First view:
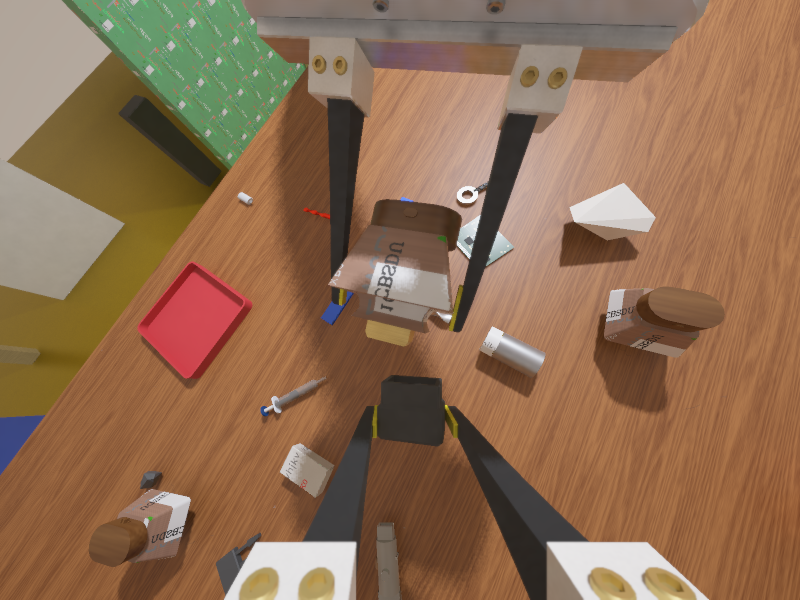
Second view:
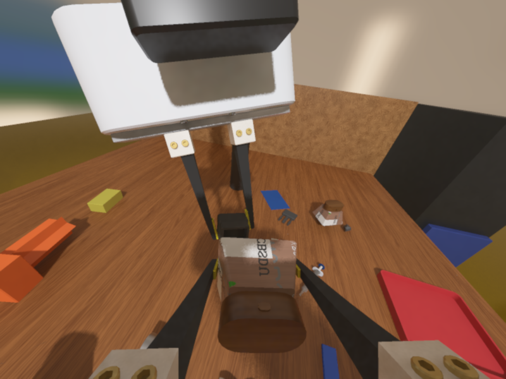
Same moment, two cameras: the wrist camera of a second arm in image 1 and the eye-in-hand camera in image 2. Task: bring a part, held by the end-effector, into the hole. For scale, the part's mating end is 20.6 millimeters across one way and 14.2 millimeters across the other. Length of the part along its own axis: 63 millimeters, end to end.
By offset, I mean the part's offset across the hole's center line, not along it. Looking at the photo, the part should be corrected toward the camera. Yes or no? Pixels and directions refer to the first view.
Yes
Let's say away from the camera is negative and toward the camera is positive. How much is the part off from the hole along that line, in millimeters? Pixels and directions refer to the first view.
-3.7 mm
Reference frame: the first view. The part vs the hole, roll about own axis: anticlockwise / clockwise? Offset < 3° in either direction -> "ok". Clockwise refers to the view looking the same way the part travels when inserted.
ok
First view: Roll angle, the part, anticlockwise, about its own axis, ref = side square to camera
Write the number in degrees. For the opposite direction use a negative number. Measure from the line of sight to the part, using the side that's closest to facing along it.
-13
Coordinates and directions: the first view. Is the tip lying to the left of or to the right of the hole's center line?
Left
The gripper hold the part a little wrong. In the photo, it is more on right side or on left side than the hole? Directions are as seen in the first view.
Left side
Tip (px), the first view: [388, 340]
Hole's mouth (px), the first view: [412, 379]
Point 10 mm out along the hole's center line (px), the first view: [413, 357]
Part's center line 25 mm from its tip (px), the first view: [400, 290]
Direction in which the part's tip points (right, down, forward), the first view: [-0.22, 0.98, -0.02]
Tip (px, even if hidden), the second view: [253, 249]
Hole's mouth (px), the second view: [235, 236]
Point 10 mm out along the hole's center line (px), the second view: [237, 243]
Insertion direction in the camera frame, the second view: [-0.24, -0.37, 0.90]
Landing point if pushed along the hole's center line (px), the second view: [248, 236]
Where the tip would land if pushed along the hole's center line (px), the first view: [387, 377]
